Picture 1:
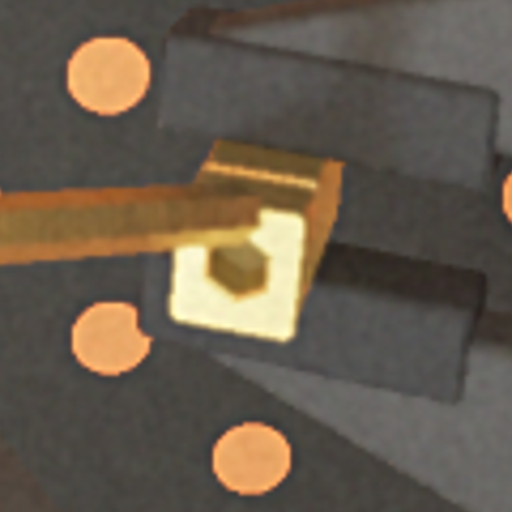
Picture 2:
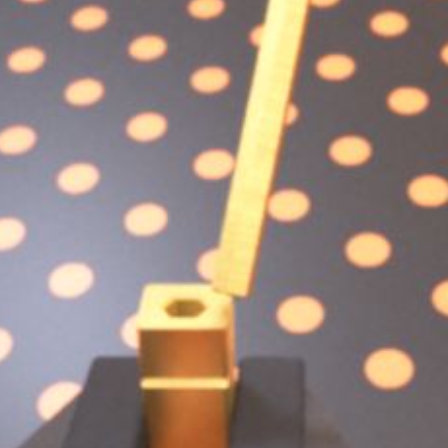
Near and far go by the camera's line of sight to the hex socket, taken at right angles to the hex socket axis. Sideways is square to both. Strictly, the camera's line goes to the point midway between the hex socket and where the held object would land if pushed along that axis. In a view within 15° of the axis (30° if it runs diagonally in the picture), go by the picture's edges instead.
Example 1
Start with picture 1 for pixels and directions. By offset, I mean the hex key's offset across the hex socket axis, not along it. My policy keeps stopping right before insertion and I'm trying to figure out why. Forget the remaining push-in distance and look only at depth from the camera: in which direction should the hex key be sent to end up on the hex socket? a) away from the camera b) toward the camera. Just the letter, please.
a

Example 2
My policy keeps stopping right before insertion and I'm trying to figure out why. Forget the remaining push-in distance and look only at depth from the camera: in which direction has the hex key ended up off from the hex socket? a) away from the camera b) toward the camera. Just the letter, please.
b

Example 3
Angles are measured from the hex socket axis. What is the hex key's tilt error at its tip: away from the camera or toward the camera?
The tip is off by 4° away from the camera.

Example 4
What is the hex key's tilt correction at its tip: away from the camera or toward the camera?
The tip needs 4° toward the camera.

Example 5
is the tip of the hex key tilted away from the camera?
yes

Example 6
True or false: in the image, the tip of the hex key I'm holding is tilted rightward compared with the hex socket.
True

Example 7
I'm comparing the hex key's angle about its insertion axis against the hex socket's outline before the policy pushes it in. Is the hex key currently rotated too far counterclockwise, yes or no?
Yes.

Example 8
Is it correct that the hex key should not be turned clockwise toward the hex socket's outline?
No
